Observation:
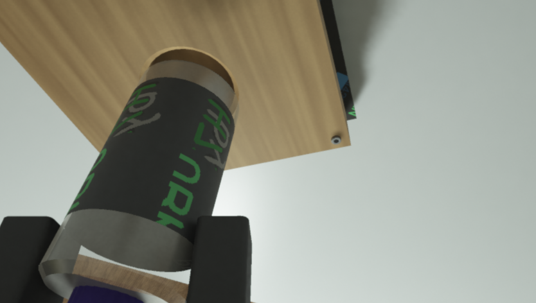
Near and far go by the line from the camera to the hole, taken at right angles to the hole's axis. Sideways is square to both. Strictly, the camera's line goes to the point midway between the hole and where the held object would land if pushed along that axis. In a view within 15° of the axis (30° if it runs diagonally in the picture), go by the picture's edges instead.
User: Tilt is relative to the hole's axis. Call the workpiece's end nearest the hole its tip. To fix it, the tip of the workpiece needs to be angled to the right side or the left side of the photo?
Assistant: It needs to be angled to the left side.
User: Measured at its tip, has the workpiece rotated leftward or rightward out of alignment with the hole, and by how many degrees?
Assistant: Rightward, 3°
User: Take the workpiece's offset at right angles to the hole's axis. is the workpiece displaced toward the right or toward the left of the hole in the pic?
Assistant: toward the right
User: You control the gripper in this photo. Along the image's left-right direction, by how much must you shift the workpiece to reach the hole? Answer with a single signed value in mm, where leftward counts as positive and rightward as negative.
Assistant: +1.2 mm
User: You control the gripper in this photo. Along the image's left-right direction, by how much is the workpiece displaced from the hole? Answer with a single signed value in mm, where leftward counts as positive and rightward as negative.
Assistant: -1.2 mm
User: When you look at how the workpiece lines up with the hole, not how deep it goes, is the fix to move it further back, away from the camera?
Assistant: Yes
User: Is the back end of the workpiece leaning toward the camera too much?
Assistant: No
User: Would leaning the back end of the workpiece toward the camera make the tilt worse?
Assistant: No
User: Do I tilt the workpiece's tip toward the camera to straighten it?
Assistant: No.
